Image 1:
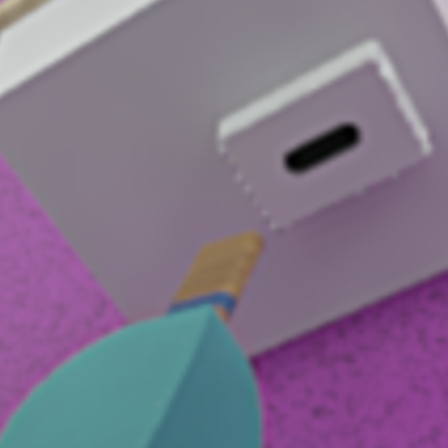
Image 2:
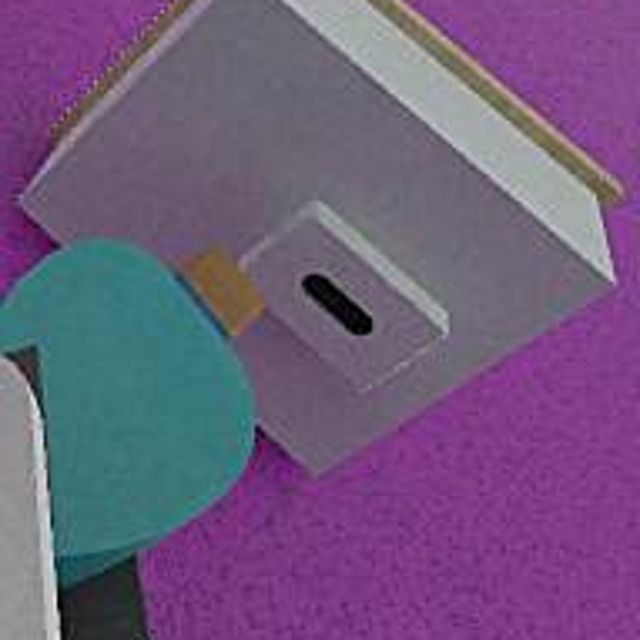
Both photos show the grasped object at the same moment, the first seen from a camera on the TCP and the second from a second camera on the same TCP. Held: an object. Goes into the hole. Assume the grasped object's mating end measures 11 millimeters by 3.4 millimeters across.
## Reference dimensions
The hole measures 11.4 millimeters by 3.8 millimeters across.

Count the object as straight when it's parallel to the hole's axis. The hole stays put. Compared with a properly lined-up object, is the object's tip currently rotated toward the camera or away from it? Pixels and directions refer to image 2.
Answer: The tip is rotated 9.8° away from the camera.

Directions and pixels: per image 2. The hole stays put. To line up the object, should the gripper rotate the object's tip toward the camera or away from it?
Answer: Rotate the tip 9.8° toward the camera.

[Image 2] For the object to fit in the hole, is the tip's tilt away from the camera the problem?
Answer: Yes

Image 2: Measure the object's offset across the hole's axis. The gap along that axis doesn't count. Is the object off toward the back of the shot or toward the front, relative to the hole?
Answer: Toward the front

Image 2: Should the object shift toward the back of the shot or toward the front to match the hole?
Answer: Toward the back

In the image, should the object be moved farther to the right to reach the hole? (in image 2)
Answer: Yes

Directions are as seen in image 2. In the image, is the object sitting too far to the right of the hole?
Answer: No

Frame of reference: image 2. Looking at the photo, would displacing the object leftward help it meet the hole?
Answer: No

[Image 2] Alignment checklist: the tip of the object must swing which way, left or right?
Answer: left
